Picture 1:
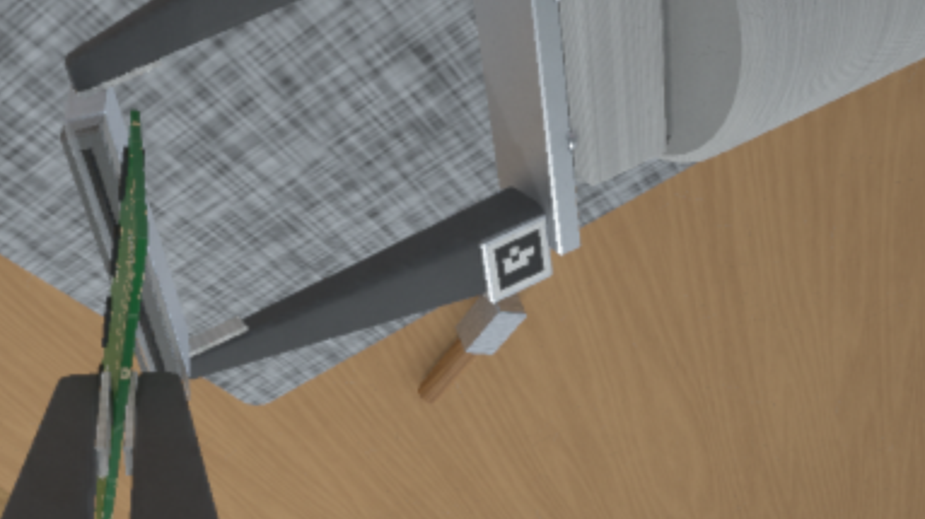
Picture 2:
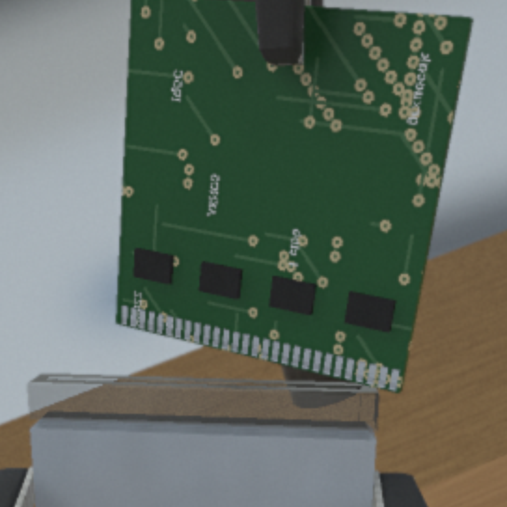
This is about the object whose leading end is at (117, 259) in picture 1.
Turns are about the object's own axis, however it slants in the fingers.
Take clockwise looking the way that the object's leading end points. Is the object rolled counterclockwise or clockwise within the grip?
Clockwise
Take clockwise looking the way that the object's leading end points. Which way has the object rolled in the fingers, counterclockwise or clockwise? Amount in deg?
Clockwise, 10°
